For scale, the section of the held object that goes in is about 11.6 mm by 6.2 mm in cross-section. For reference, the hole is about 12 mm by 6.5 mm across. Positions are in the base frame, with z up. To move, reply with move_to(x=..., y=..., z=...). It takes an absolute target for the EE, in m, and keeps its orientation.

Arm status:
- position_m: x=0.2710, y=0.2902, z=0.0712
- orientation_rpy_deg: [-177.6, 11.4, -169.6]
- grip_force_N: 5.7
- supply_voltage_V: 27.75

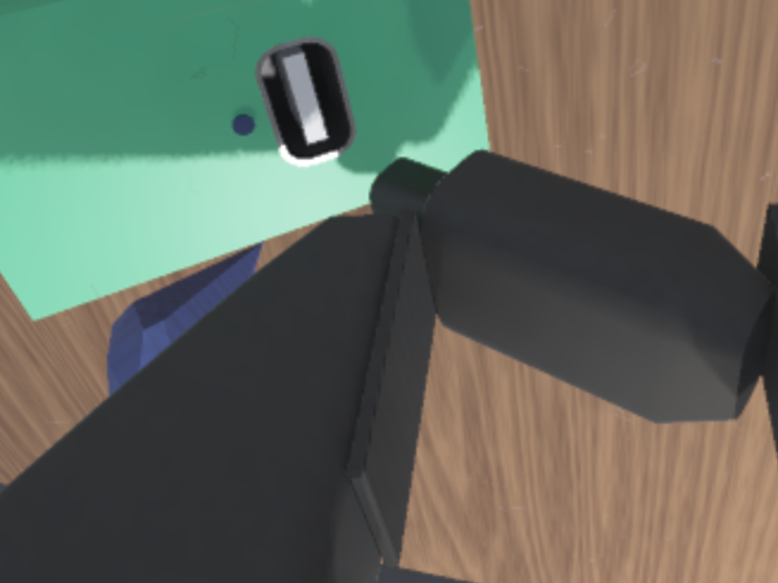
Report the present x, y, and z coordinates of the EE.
x=0.2710, y=0.2902, z=0.0712
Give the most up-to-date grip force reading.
5.7 N
